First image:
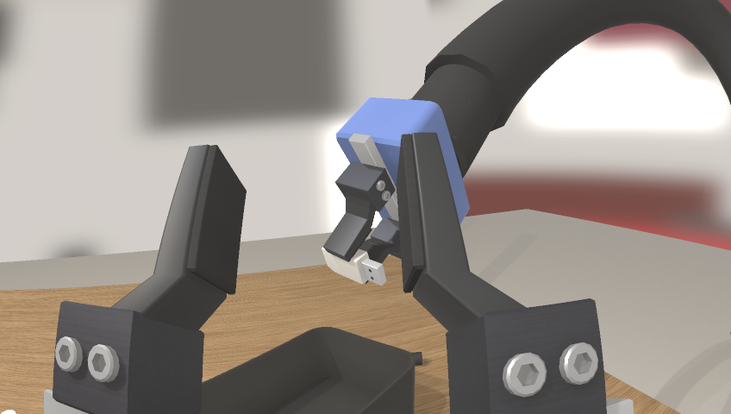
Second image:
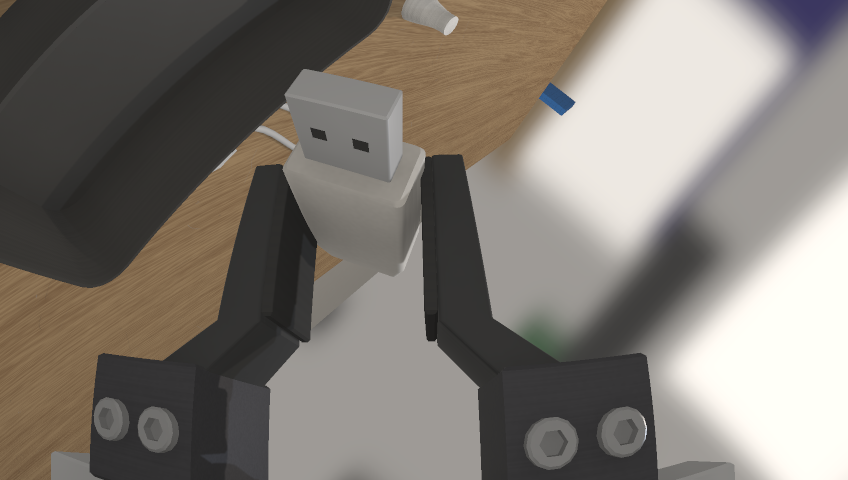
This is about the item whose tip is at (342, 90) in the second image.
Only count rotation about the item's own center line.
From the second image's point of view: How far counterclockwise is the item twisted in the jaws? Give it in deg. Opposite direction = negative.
-20
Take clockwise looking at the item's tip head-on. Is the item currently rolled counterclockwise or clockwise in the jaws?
clockwise
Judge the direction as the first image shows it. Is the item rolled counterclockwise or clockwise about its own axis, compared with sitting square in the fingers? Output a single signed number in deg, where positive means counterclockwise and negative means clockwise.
-20
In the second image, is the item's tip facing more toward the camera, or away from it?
toward
